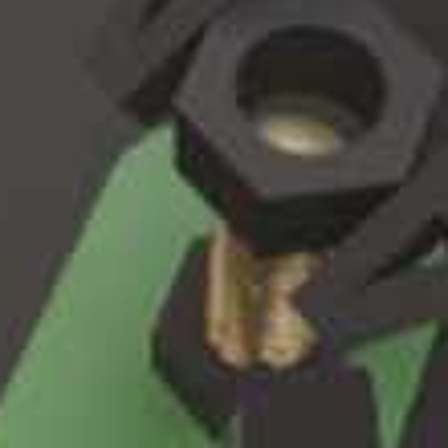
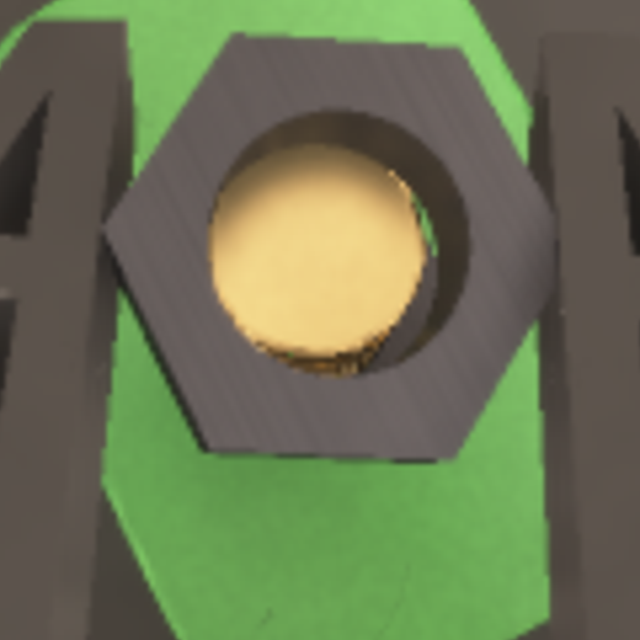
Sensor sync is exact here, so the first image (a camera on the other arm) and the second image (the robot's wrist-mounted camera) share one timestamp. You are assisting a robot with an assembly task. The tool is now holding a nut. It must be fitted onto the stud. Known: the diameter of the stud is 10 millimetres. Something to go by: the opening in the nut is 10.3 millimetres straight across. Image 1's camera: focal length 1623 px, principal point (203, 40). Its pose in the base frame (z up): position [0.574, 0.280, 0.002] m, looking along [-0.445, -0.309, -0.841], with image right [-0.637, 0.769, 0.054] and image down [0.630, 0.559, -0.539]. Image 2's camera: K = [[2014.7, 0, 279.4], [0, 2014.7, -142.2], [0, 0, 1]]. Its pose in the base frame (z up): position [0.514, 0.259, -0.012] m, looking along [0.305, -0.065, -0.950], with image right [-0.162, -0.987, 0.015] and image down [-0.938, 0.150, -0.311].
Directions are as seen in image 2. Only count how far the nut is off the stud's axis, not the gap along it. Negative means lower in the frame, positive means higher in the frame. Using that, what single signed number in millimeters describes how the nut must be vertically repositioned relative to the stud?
+1.1 mm
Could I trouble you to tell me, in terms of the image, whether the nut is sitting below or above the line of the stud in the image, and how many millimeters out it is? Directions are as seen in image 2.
Below, 1.1 mm
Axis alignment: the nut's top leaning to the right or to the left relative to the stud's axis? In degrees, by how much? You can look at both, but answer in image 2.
3.8 degrees right
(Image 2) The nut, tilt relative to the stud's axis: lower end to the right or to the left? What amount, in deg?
3.8 degrees left
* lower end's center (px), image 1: (302, 154)
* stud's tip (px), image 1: (291, 169)
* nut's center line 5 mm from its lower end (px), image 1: (307, 115)
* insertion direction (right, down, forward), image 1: [-0.05, 0.54, 0.84]
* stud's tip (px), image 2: (314, 241)
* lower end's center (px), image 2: (318, 264)
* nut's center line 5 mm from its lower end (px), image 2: (330, 251)
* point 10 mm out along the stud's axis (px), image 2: (322, 207)
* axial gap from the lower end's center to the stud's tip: 0.7 mm
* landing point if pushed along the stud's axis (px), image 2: (317, 266)
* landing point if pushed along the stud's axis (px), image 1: (300, 159)
